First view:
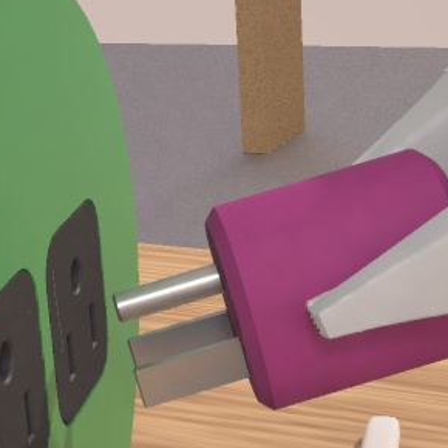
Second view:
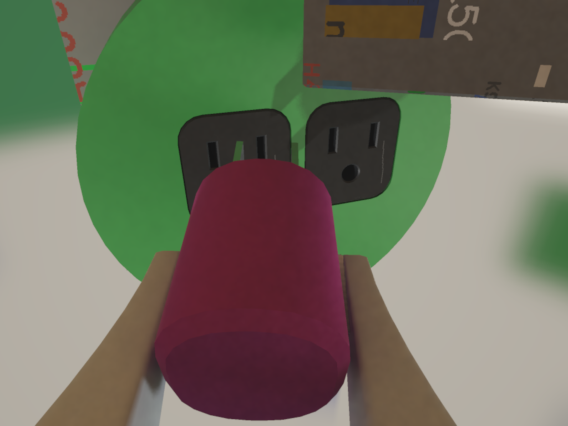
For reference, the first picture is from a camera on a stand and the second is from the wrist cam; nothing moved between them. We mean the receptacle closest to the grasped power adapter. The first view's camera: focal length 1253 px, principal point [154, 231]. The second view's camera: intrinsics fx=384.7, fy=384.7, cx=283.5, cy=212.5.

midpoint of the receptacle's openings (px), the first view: [79, 310]
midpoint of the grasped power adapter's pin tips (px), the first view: [126, 343]
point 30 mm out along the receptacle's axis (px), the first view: [266, 313]
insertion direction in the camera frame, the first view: [-0.97, 0.00, 0.23]
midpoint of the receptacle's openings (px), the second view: [239, 170]
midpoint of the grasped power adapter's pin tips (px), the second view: [267, 170]
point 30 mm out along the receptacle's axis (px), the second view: [271, 229]
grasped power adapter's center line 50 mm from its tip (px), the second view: [254, 366]
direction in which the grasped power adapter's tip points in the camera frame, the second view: [0.01, -0.67, 0.74]
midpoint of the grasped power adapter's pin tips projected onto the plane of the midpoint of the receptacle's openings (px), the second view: [258, 157]
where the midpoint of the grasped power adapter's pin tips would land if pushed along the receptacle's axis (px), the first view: [71, 341]

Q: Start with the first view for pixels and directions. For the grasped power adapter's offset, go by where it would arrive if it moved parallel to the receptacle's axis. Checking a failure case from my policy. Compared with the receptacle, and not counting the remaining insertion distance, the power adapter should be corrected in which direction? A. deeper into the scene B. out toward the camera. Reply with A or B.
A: A

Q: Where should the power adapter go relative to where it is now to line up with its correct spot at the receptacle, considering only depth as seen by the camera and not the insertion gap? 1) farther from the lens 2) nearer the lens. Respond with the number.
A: 1

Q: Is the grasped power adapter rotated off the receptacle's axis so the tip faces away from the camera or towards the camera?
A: towards

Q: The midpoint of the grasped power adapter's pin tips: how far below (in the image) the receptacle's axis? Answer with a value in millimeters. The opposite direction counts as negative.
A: 5.0

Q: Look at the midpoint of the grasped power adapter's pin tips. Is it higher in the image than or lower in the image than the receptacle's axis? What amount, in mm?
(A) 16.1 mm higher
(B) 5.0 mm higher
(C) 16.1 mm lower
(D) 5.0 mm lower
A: D

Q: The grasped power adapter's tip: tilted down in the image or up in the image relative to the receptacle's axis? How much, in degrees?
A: down, 18°

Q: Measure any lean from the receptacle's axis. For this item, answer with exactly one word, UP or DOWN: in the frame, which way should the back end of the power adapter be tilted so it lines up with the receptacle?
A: DOWN

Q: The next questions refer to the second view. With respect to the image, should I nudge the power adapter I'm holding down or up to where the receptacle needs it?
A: down

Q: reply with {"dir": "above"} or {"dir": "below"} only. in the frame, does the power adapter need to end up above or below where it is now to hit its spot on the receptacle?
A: {"dir": "below"}
